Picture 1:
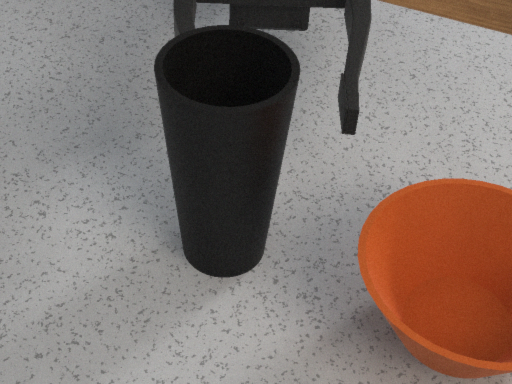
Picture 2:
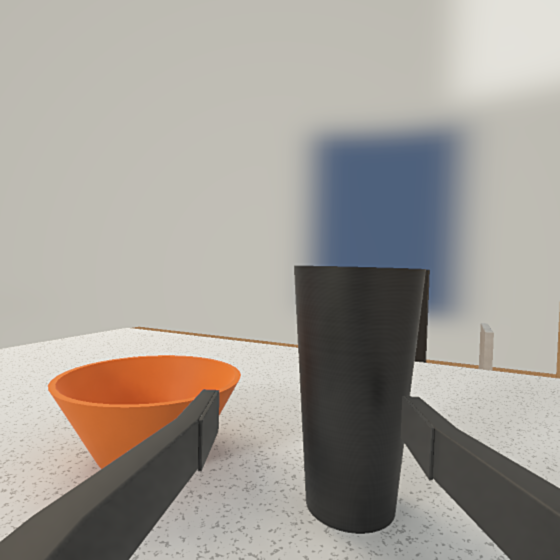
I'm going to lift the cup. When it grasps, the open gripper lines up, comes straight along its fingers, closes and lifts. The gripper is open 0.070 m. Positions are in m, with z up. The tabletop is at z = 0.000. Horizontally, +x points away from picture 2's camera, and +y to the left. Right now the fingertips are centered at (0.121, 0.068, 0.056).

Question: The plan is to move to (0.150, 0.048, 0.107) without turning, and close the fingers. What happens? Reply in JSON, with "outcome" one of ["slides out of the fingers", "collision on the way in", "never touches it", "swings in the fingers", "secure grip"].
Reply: {"outcome": "secure grip"}

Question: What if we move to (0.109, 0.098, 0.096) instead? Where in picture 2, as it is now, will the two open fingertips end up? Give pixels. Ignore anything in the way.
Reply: (133, 307) and (331, 313)

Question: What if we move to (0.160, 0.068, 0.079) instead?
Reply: (233, 334) and (377, 338)

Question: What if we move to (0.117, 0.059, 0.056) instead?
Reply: (241, 415) and (428, 421)

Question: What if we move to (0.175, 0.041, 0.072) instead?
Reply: (286, 344) and (420, 348)

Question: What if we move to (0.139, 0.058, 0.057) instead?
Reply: (248, 392) and (411, 398)

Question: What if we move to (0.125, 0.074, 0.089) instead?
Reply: (206, 325) and (385, 330)

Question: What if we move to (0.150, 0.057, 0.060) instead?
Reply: (253, 379) and (406, 384)

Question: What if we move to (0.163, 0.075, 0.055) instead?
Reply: (218, 380) and (360, 385)
